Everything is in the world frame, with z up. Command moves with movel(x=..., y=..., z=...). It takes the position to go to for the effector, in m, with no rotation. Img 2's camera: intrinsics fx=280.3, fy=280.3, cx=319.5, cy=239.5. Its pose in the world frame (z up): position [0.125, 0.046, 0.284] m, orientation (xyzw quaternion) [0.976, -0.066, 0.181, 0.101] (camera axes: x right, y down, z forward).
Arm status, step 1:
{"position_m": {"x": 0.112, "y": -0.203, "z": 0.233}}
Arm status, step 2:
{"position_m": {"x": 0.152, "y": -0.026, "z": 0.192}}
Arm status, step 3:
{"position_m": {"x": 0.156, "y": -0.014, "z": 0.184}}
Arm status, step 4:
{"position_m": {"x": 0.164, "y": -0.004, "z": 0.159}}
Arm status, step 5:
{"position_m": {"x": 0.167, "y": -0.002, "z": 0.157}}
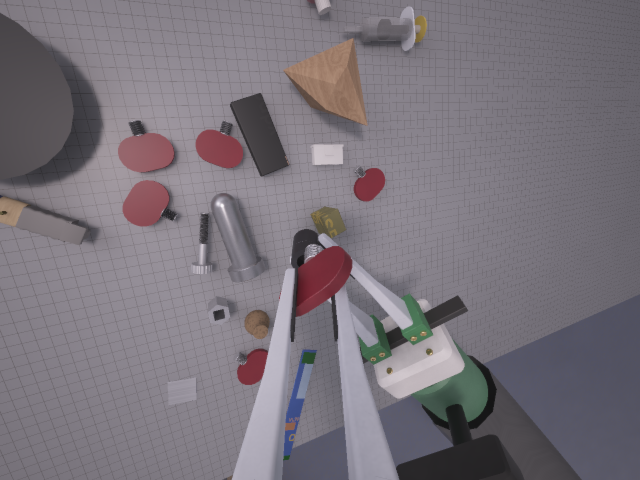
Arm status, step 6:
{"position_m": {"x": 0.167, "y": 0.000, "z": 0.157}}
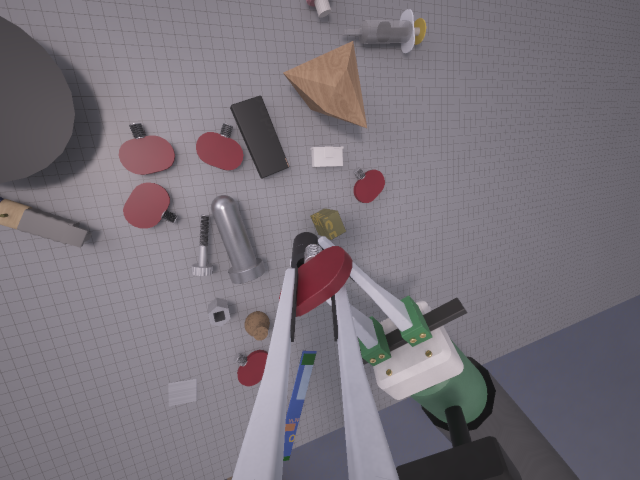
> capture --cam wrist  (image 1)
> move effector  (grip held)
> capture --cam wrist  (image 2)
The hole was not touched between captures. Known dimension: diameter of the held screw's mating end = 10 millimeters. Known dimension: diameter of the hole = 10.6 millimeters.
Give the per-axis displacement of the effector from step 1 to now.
{"x": 0.055, "y": 0.203, "z": -0.076}
